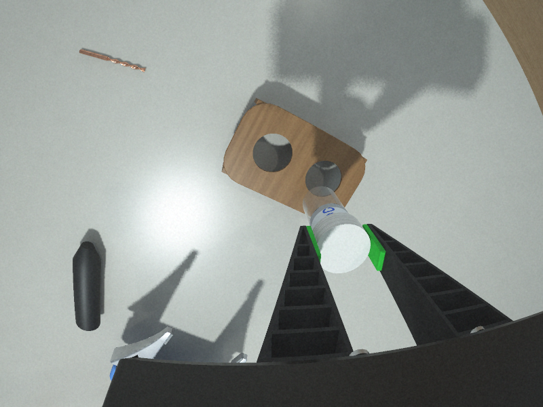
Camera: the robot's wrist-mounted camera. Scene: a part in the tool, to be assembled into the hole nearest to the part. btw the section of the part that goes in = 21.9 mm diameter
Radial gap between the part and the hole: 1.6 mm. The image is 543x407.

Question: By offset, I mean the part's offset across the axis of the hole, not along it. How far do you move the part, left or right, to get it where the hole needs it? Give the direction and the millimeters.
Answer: 6.4 mm right

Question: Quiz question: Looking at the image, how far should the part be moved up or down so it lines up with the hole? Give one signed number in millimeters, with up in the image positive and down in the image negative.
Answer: +9.6 mm

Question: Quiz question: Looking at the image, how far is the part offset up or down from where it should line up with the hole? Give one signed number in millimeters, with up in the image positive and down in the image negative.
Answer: -9.6 mm

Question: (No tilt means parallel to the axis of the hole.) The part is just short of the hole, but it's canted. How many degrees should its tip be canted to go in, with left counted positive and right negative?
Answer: +3°
